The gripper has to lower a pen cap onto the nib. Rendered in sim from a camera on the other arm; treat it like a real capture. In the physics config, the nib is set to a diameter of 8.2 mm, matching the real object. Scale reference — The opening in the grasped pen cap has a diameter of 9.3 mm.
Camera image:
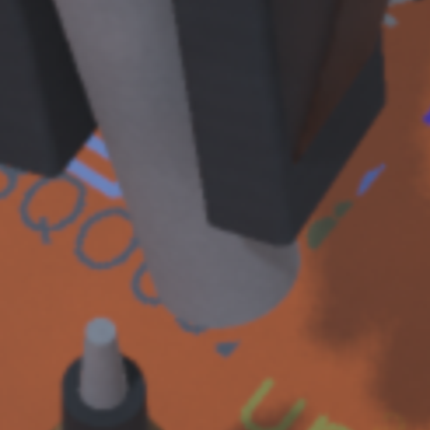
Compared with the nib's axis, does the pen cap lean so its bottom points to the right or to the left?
Right
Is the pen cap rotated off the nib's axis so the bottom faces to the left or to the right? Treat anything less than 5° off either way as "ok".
Right
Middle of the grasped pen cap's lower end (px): [226, 268]
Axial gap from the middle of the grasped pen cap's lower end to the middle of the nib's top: 13.6 mm
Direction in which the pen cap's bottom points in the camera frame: [0.20, 0.60, 0.78]
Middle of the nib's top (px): [100, 331]
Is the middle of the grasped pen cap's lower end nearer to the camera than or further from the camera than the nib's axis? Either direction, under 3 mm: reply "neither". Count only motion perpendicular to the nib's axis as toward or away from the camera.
neither
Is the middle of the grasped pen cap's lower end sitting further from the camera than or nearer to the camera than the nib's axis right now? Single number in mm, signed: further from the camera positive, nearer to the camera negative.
-1.7
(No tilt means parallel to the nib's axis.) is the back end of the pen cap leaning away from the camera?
yes
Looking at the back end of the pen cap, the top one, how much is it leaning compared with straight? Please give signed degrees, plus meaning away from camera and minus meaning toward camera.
+7°
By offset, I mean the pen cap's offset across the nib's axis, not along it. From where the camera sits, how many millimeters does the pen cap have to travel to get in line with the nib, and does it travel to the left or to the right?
9.8 mm, to the left
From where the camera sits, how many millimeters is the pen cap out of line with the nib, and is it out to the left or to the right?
9.8 mm, to the right
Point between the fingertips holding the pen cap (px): [185, 132]
